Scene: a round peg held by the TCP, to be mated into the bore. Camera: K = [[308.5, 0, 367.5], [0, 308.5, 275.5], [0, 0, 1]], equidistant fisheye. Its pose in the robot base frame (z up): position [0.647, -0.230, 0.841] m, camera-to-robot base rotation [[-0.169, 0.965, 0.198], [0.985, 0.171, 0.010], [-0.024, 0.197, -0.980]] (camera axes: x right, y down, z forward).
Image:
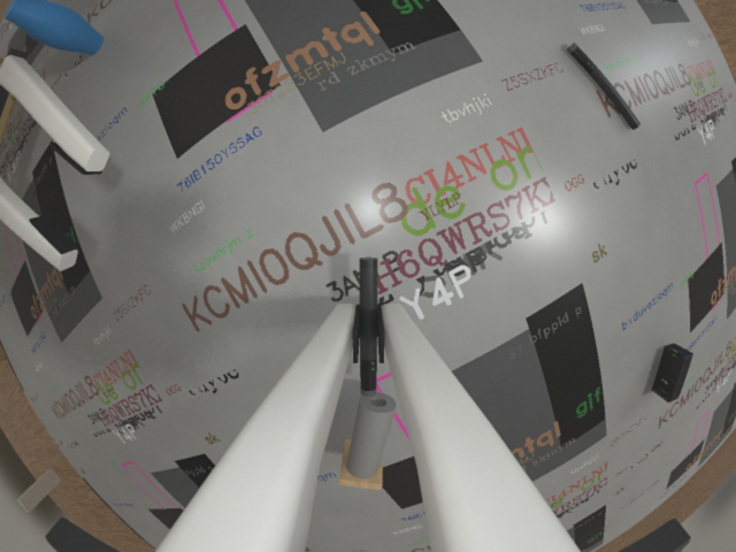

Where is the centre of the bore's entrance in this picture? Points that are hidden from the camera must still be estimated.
x=378, y=401

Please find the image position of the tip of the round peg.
x=368, y=392

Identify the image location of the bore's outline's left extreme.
x=369, y=400

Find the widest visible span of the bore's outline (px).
17 px

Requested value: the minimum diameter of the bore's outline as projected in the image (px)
9 px

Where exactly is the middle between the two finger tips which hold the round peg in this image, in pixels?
x=368, y=317

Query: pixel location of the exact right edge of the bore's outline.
x=386, y=403

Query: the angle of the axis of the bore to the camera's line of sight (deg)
56 degrees

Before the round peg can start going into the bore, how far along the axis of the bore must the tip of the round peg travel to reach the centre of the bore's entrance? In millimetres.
4.0 mm

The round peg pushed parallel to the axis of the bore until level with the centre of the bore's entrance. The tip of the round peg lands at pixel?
x=367, y=398

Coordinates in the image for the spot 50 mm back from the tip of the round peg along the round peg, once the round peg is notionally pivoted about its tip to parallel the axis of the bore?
x=388, y=294

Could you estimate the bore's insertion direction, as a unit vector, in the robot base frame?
[1.00, 0.00, 0.00]

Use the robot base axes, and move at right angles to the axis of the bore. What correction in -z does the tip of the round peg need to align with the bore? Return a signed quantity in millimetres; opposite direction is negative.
-1.5

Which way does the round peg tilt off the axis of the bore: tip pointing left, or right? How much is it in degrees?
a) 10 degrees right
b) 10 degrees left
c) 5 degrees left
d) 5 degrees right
a

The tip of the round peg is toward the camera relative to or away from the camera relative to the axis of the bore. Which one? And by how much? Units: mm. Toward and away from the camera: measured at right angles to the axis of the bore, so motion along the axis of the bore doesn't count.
away, 0.9 mm

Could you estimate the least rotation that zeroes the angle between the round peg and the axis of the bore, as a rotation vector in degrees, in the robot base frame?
[0, 0, -10]
